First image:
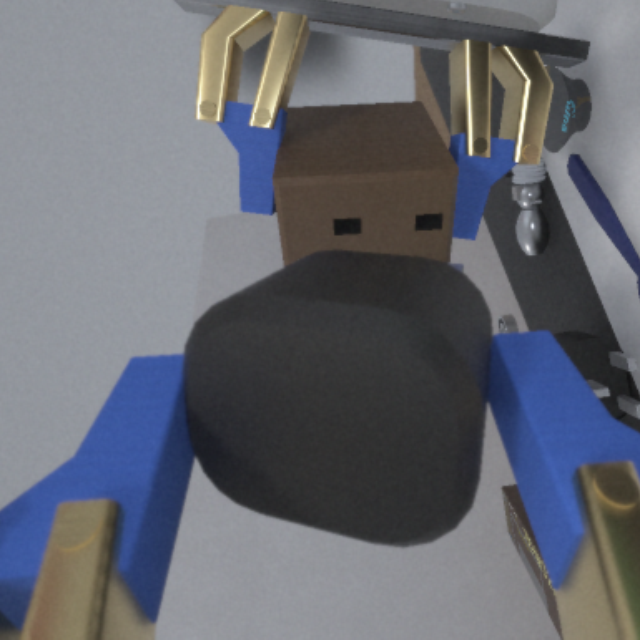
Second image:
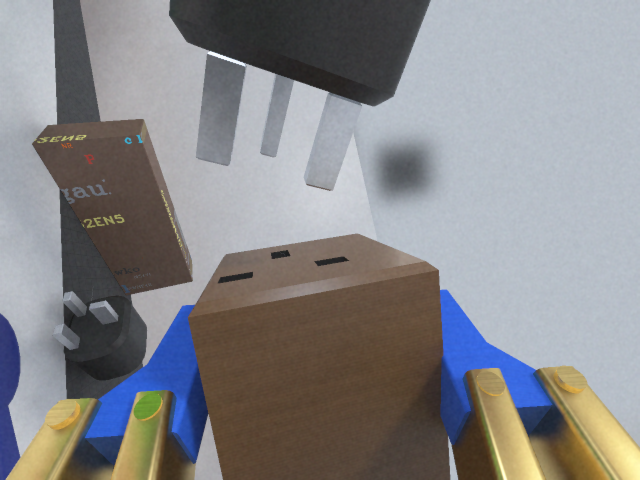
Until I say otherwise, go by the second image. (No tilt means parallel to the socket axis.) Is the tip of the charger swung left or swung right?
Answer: It's swung left.
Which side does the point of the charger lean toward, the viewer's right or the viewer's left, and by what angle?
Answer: The viewer's left, 21°
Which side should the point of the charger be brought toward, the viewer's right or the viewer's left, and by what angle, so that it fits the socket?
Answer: The viewer's right, 21°
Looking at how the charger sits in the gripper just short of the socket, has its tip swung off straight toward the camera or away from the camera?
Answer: Its tip has swung 23° away from the camera.
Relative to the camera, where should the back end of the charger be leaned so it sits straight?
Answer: Away from the camera
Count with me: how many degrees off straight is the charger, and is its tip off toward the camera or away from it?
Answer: 23 degrees, away from the camera.
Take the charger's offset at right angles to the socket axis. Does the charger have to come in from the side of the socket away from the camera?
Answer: No
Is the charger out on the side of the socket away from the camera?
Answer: No
